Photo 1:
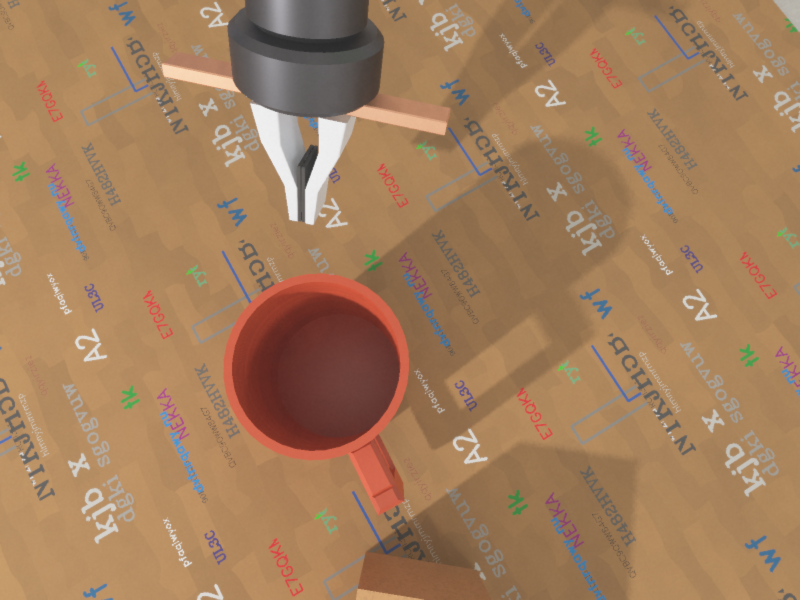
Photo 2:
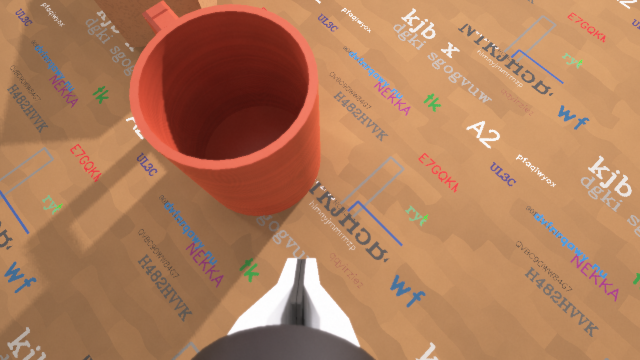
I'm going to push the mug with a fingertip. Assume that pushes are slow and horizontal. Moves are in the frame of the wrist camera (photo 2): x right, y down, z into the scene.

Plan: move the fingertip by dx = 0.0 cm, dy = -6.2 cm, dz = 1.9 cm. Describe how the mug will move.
It slides, and turns counterclockwise by about 25° (seen from above).
